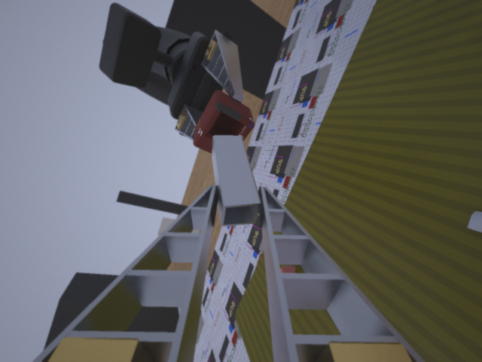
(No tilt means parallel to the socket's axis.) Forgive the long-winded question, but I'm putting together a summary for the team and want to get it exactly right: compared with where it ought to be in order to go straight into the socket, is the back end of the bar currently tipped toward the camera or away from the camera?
Away
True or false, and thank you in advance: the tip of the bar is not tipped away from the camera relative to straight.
True
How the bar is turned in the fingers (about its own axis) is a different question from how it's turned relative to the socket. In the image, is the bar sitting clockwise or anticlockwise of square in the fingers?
clockwise
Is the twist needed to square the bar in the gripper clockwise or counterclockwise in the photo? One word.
counterclockwise
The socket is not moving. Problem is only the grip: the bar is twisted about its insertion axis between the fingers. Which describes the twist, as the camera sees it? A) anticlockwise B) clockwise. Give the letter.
B
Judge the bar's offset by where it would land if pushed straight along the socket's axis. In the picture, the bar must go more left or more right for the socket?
More right
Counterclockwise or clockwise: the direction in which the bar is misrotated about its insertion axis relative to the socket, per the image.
counterclockwise
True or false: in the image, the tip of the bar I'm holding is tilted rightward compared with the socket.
False
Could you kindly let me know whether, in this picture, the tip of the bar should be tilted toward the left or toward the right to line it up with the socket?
The tip should be tilted toward the right.
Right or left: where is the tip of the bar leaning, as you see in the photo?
left
